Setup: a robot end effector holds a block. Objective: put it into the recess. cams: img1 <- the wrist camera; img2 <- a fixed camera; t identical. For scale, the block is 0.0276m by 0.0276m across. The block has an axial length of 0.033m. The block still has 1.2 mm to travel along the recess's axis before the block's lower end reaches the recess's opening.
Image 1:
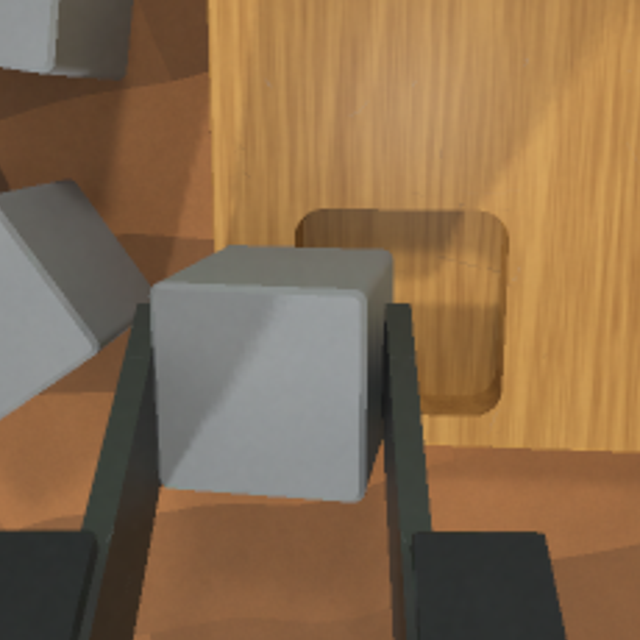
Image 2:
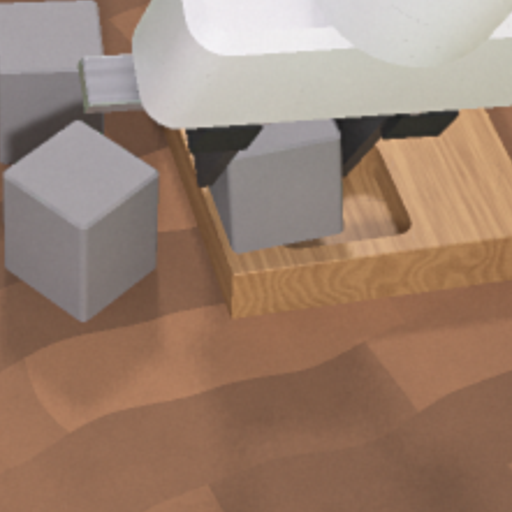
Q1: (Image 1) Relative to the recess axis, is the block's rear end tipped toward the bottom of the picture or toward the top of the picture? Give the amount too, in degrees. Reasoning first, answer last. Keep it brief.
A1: Leading end at [307, 331]
30 mm back along its center line: [262, 388]
If it were straight, that would be at [280, 389]
The difference has a component of 0.7 px toward the top of the picture
At about 7.45 px/mm, that's 0.7 / 7.45 = 0.1 mm
Its rear end leans asin(0.1 / 30) = 0° that way
Answer: 0 deg
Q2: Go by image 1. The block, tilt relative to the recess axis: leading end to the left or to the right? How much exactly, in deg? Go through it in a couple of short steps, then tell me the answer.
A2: Leading end at [307, 331]
30 mm back along its center line: [262, 388]
If it were straight, that would be at [280, 389]
The difference has a component of 18.8 px to the left
At about 7.73 px/mm, that's 18.8 / 7.73 = 2.4 mm
Its rear end leans asin(2.4 / 30) = 5° that way, so its leading end points to the right
Answer: 5 deg right
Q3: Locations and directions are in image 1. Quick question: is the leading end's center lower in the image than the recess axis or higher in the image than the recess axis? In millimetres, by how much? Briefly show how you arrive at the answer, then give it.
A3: Leading end at [307, 331], recess at [399, 314]
Gap along the axis ≈ 1.2 mm
Pushed straight in, it lands at [308, 329]
Its miss has a component of 16.7 px toward the bottom of the picture
Scale that way ≈ 6.01 px/mm
Offset = 16.7 / 6.01 = 2.8 mm
Answer: 2.8 mm lower
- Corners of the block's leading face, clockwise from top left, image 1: [227, 249], [389, 253], [386, 413], [231, 403]
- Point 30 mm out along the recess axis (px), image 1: [396, 368]
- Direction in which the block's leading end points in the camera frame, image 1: [0.16, -0.21, 0.96]
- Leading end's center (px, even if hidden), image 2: [273, 206]
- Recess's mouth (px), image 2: [328, 193]
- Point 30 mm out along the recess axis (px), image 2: [335, 103]
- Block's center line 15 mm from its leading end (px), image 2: [271, 162]
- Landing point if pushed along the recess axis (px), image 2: [273, 209]
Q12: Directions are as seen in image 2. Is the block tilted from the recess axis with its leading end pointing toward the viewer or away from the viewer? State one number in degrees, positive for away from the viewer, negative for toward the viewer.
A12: 1
